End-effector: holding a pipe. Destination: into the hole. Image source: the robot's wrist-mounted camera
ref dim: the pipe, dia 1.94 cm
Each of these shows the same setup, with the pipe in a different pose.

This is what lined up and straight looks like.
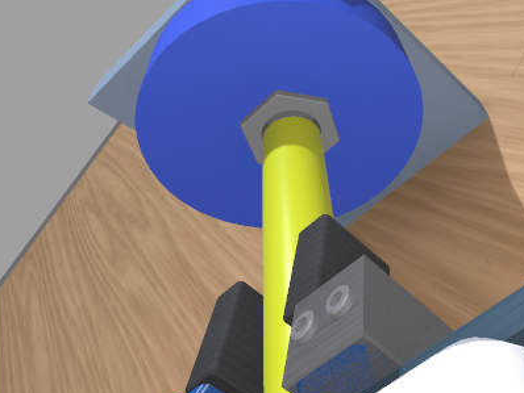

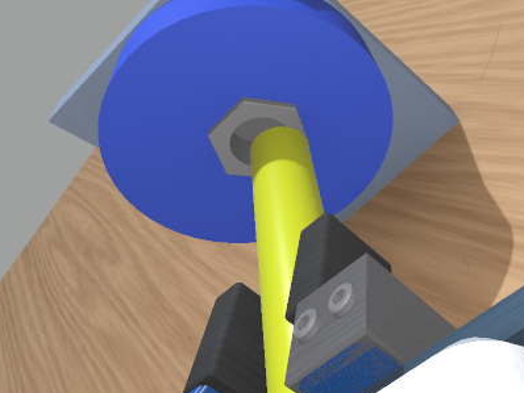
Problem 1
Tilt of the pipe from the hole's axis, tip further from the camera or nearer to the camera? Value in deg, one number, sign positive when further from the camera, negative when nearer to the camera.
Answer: 0
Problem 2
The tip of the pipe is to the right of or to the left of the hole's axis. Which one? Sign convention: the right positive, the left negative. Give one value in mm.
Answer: 5.8
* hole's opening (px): [260, 142]
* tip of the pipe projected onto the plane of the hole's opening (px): [279, 146]
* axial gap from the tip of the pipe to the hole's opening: 2.2 mm
